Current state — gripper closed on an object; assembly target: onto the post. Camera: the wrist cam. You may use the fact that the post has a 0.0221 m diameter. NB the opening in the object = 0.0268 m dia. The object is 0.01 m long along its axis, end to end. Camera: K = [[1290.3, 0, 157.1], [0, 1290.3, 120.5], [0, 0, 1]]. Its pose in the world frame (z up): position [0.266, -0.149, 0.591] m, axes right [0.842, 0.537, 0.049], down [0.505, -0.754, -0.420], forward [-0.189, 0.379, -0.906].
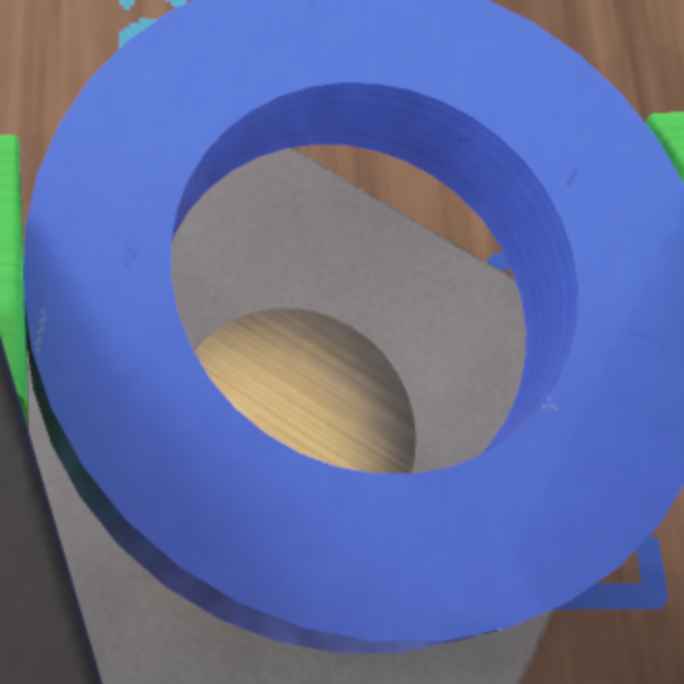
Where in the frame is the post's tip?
[292, 428]

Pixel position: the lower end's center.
[343, 312]

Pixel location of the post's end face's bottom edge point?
[298, 558]

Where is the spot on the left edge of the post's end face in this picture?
[168, 426]

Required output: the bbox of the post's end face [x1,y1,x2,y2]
[169, 308, 415, 557]

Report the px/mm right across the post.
11.2

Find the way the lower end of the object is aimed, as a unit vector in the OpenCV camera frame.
[-0.08, 0.44, 0.89]

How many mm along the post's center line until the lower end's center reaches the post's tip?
Hard to tell from nearly end-on: about 19 to 32 mm. A side view would help.

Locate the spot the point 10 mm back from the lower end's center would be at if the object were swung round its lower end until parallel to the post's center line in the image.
[370, 268]

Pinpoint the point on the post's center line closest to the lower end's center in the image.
[343, 356]

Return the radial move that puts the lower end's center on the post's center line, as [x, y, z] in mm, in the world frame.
[1.6, -2.8, 0.0]

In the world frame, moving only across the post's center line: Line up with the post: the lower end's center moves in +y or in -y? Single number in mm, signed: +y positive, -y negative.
-2.8

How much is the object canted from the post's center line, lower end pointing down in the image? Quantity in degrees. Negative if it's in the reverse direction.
1.3

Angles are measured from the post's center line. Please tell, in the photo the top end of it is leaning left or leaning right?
right

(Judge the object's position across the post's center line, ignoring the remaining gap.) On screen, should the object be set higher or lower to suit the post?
lower

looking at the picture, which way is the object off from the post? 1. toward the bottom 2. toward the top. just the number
2

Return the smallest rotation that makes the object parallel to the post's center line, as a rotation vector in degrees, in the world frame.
[2, -1, 0]

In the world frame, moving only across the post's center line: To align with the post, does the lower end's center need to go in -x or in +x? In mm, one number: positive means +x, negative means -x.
1.6
